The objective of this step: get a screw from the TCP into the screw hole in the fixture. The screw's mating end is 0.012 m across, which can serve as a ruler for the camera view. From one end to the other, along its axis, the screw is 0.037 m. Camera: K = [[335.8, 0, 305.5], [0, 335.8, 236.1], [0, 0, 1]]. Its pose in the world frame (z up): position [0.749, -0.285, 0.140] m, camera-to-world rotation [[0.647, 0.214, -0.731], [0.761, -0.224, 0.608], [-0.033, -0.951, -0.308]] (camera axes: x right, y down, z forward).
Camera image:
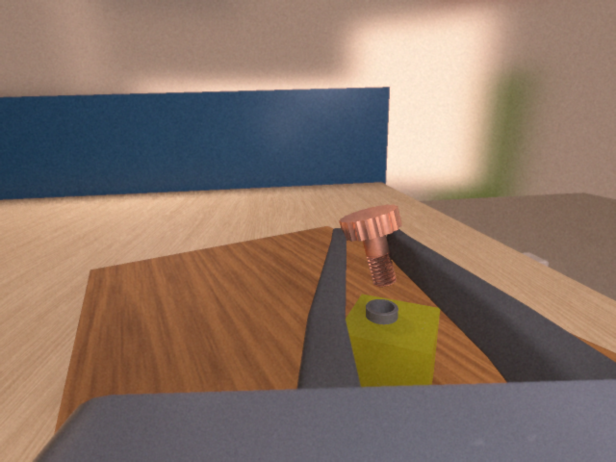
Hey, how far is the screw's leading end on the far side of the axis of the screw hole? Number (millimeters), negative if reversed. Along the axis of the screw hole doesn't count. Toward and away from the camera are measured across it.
-3

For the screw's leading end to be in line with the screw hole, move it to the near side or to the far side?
far side

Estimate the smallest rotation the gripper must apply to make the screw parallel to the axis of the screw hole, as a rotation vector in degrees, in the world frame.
[-7, 13, 0]

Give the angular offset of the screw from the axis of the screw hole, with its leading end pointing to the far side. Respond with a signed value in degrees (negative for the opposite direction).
-2

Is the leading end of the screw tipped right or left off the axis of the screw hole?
right

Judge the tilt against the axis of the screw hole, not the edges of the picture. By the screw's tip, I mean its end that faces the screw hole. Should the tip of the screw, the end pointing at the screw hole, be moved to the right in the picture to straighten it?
No

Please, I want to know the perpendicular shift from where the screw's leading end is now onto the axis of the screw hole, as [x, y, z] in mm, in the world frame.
[-2.8, 2.0, 0.0]

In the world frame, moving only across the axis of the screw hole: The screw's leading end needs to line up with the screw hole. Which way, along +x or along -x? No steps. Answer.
-x

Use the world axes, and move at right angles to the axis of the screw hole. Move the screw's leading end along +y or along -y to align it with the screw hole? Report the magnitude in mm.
2 mm +y

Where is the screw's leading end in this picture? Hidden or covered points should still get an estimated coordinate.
(385, 282)

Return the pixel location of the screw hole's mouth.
(381, 306)

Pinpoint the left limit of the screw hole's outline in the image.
(369, 305)

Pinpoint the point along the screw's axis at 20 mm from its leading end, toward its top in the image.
(375, 245)

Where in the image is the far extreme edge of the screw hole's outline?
(382, 300)

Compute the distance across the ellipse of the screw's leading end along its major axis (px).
23

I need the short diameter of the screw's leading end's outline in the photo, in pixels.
9

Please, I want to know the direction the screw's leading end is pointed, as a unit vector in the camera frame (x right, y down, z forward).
[0.27, 0.94, 0.21]

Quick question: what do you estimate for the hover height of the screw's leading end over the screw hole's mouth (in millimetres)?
16

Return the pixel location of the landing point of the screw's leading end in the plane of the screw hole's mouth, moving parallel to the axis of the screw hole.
(383, 309)
